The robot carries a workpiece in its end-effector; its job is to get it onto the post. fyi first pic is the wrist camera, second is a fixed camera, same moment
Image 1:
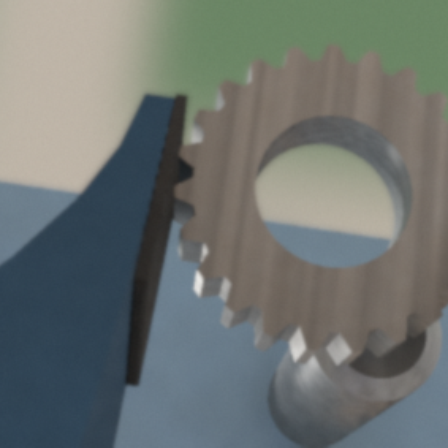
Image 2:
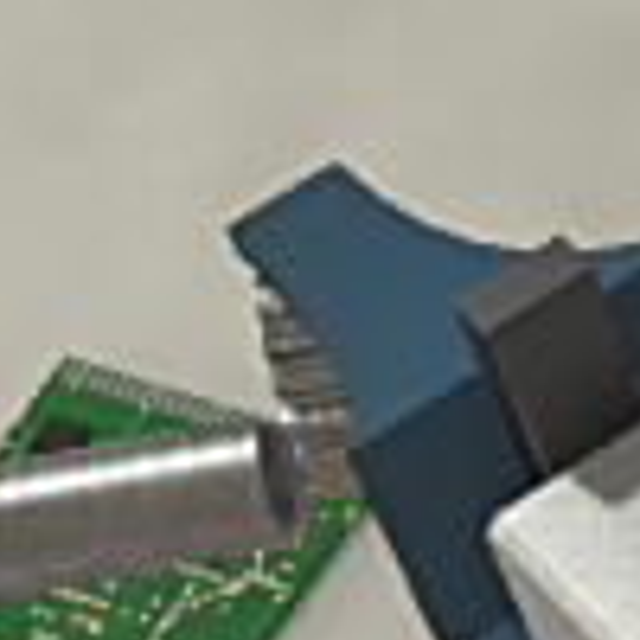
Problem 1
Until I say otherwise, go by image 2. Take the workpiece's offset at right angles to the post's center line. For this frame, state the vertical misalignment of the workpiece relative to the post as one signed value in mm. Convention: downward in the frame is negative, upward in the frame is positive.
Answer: +11.6 mm
